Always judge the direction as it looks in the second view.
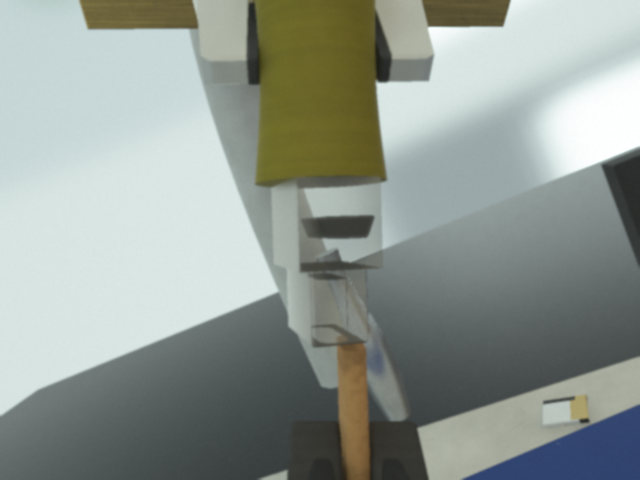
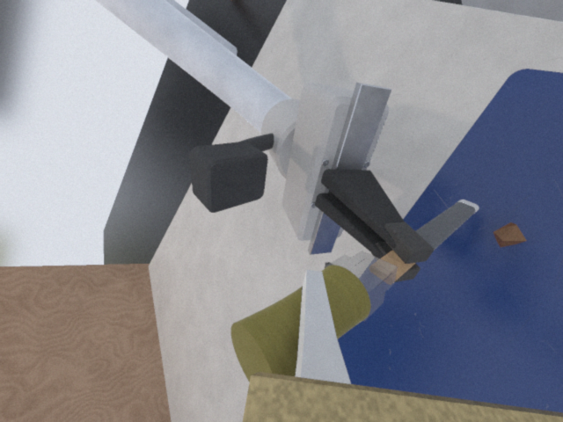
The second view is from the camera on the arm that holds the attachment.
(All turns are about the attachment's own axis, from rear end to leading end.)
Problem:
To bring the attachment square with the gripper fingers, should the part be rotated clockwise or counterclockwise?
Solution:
clockwise

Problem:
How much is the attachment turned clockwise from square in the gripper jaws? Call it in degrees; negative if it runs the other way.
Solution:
-11
